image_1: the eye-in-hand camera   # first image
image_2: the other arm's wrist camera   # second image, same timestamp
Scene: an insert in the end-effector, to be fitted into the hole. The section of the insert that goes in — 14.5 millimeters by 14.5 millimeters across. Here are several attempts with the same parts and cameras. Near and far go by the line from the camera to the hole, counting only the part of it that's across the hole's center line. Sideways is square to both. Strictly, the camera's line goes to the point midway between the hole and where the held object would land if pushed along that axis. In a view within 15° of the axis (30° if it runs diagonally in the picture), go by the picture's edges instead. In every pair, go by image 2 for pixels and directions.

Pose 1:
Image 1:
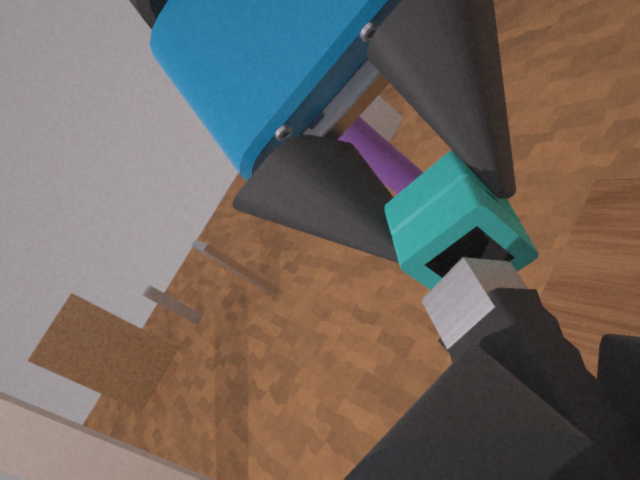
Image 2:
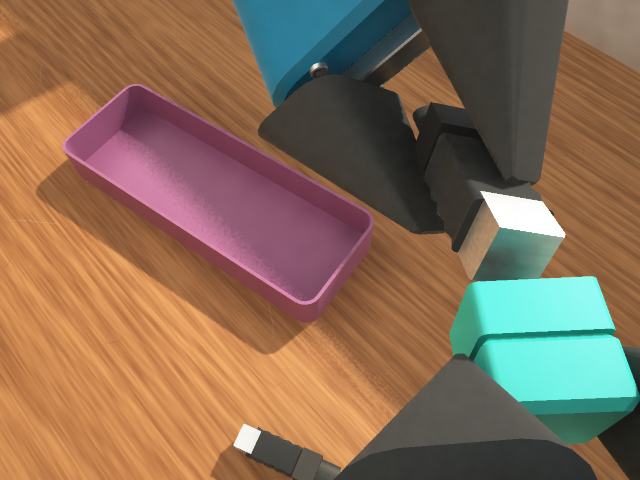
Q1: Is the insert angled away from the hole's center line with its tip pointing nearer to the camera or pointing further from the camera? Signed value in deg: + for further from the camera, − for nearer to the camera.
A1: -16
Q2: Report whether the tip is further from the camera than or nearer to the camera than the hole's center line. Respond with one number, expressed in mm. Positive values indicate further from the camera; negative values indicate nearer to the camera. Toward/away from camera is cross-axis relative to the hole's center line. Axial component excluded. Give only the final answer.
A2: -4.3

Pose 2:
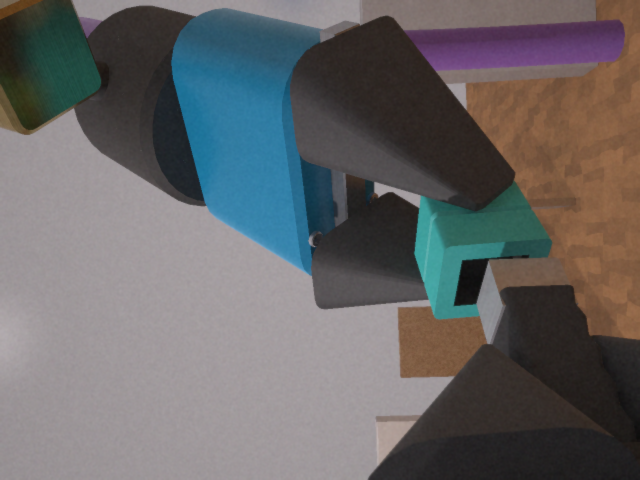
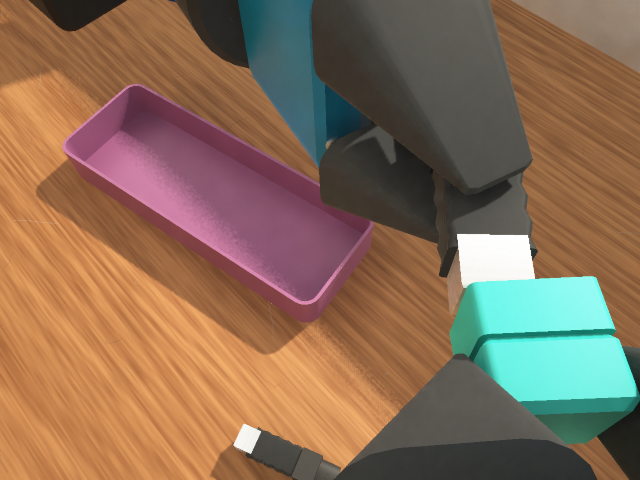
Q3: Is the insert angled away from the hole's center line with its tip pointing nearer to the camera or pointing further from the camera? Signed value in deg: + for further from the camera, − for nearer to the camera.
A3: 2
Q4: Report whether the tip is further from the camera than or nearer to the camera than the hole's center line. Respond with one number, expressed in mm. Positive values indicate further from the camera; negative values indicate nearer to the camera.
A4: 2.3

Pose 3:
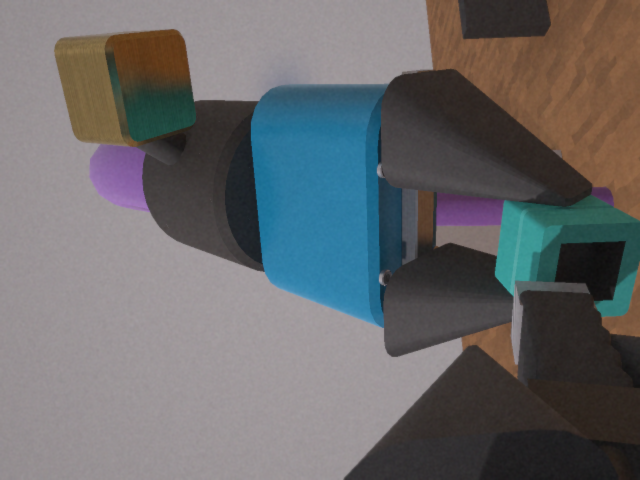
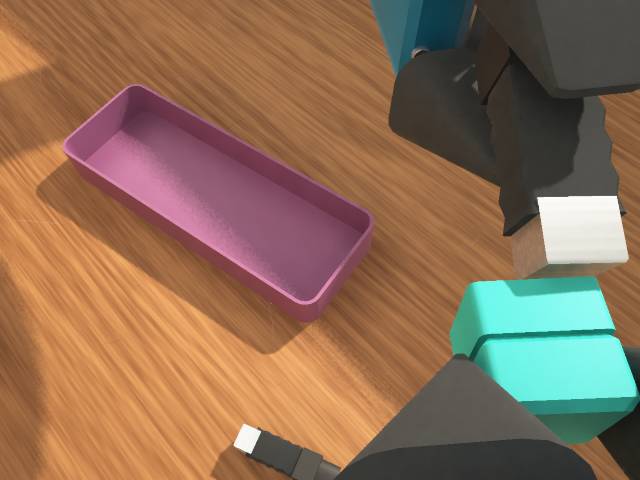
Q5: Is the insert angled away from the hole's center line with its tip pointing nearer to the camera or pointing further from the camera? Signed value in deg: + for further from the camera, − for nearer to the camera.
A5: 16
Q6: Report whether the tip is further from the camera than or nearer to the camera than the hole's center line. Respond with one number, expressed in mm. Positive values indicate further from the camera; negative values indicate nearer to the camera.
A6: -5.7

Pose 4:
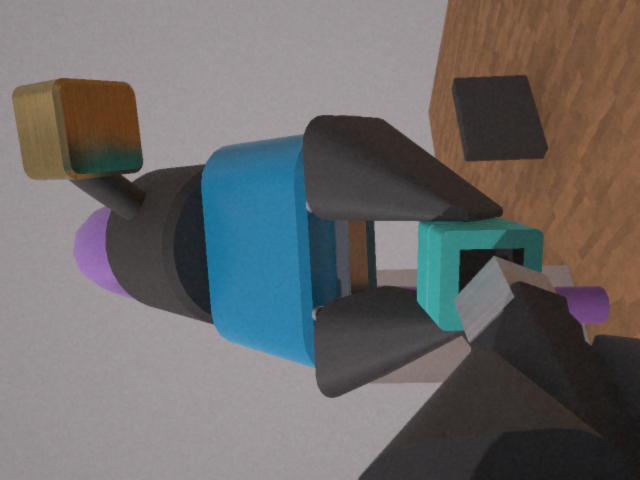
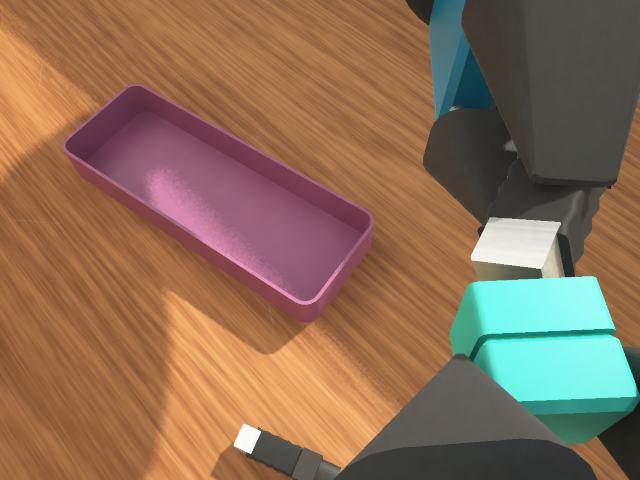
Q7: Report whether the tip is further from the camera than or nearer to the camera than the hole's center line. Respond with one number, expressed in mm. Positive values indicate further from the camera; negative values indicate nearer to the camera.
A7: -0.1

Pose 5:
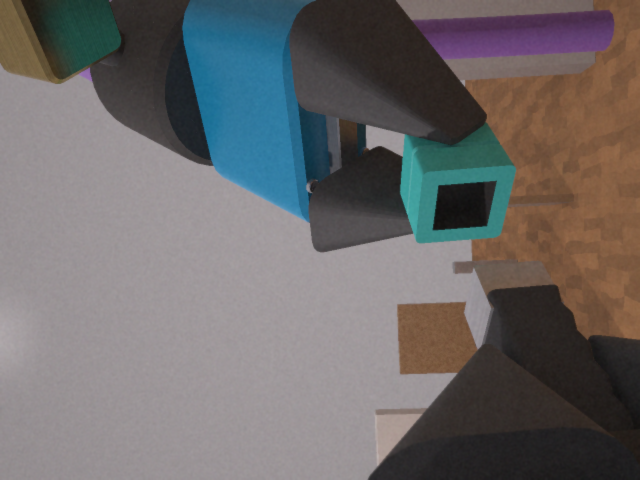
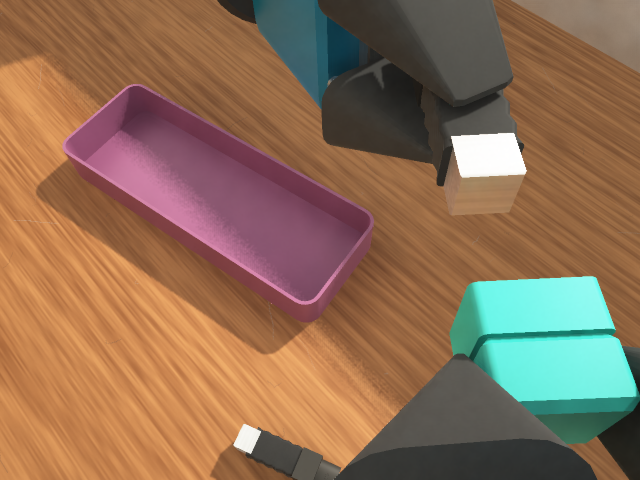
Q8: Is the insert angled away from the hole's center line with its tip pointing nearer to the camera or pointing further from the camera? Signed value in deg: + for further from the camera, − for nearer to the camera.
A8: 0
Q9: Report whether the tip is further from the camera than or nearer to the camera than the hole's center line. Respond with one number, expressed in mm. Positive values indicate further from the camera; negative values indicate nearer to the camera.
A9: 0.0

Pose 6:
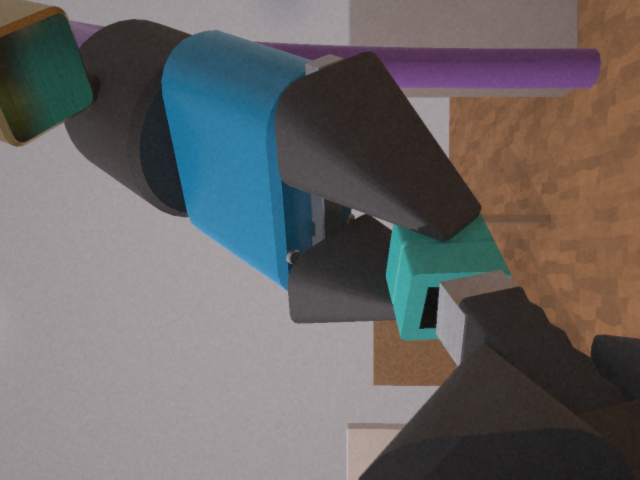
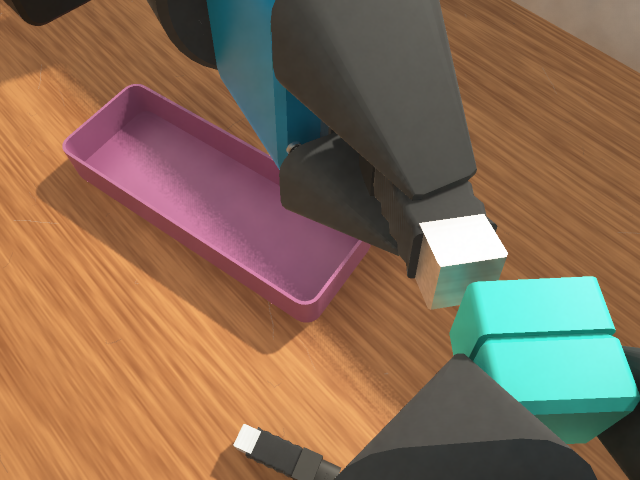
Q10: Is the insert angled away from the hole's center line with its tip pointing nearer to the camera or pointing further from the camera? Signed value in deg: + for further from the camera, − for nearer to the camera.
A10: -6
